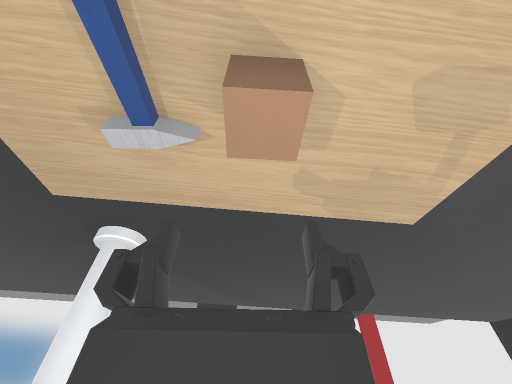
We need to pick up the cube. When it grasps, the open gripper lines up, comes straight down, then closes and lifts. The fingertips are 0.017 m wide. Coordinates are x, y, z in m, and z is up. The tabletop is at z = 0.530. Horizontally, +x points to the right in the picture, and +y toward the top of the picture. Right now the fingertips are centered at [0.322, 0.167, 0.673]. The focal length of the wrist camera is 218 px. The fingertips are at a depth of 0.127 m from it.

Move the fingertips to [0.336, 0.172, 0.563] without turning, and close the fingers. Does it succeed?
Yes.

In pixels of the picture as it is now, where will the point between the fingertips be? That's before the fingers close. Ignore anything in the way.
[264, 118]

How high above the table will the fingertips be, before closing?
0.033 m

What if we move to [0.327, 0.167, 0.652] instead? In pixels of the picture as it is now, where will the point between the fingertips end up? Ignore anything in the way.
[250, 200]

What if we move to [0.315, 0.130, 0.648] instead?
[237, 225]

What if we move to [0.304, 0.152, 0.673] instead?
[214, 240]

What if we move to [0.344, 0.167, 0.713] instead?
[282, 305]
